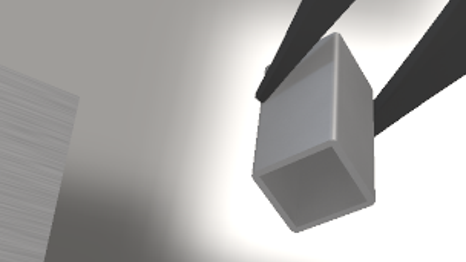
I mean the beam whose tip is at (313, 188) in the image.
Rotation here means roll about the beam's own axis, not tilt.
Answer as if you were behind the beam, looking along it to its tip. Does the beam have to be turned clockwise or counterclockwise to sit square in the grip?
clockwise

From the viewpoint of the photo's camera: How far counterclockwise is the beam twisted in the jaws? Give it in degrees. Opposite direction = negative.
-15

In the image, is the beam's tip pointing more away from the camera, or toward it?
toward

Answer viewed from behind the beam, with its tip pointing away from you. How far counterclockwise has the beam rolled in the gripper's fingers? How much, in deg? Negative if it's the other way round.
15
